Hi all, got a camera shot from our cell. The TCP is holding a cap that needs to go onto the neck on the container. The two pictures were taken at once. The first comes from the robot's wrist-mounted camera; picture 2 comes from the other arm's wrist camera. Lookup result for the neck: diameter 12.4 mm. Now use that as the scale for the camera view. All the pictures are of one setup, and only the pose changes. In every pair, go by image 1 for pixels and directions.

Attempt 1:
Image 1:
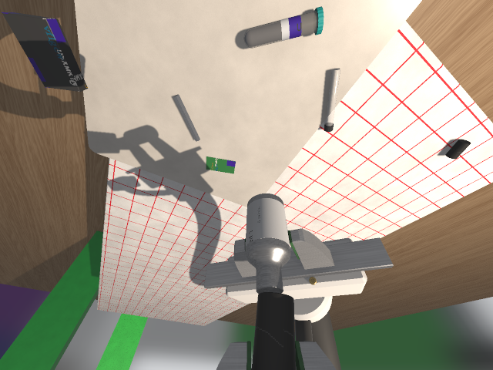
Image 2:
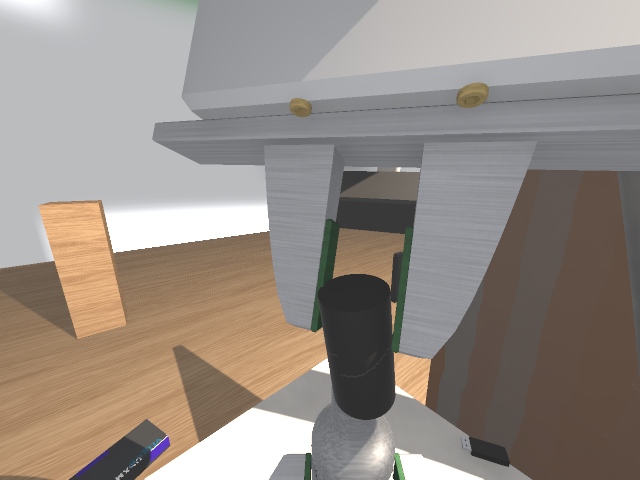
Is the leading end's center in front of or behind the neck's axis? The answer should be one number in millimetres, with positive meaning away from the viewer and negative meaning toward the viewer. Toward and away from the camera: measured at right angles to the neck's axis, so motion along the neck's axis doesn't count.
1.2
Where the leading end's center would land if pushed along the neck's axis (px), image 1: (275, 292)
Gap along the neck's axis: 1.7 mm

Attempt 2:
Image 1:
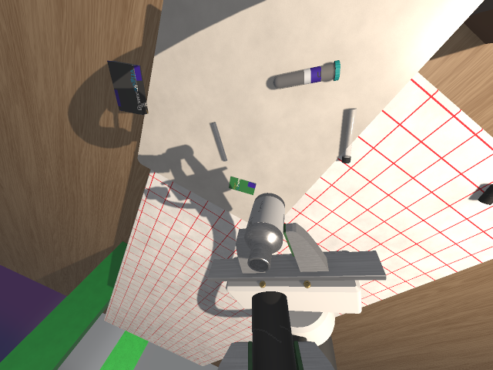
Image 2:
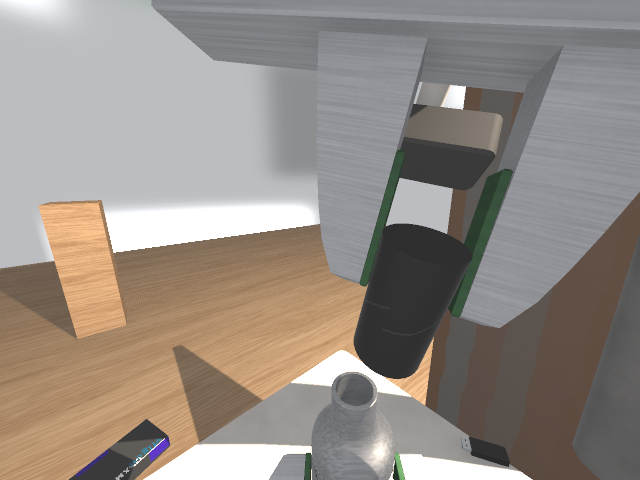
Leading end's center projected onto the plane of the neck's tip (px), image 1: (272, 267)
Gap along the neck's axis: 15.1 mm

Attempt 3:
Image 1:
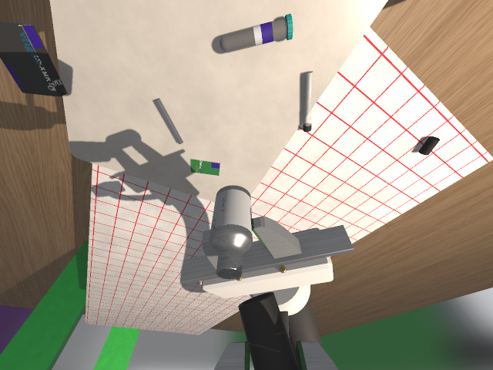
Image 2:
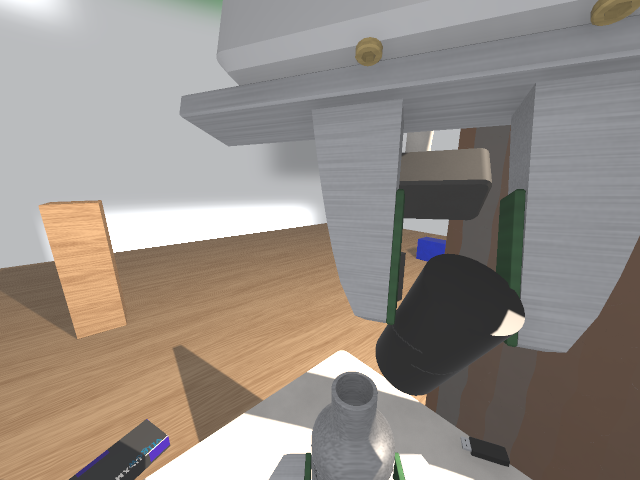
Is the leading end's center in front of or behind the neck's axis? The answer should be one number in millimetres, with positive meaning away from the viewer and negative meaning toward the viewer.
-2.7
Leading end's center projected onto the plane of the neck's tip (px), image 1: (254, 271)
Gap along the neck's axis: 11.5 mm
